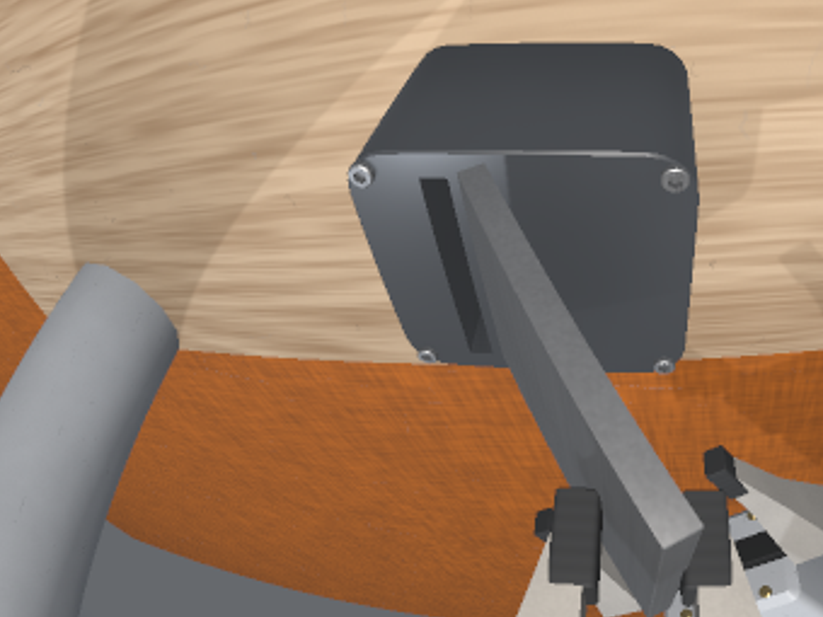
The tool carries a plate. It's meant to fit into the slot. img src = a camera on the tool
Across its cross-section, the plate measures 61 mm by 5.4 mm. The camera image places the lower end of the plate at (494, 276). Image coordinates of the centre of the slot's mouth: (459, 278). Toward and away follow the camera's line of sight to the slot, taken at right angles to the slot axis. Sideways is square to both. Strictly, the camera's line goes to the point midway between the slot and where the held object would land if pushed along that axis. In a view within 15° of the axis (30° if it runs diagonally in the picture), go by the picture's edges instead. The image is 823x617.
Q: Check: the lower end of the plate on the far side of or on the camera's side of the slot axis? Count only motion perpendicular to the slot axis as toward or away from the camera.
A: camera's side

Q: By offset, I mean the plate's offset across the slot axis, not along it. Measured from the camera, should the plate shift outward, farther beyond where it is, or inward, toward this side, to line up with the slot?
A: Outward

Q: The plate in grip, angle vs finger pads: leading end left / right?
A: left

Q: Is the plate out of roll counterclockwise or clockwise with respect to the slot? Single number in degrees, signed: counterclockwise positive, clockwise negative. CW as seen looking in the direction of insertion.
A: 0

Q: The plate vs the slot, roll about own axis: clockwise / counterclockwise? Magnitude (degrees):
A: 0°

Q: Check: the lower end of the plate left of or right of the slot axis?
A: right

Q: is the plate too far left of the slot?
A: no

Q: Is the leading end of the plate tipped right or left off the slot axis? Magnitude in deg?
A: left, 29°

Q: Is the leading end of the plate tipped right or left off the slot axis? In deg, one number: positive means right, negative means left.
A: -29

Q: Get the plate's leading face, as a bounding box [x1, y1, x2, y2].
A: [456, 162, 523, 356]

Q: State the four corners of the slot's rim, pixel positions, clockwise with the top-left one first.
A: (418, 178), (447, 178), (493, 353), (470, 352)

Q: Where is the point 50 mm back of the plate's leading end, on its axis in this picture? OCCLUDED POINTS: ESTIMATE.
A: (598, 472)

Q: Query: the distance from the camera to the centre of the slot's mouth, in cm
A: 15.4 cm

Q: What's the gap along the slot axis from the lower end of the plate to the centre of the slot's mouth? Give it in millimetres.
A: 11.2 mm

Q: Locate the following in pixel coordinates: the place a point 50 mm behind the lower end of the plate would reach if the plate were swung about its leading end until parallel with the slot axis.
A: (446, 490)

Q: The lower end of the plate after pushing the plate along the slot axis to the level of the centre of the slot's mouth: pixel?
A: (503, 240)

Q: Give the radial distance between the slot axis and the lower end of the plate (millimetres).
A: 18.9 mm
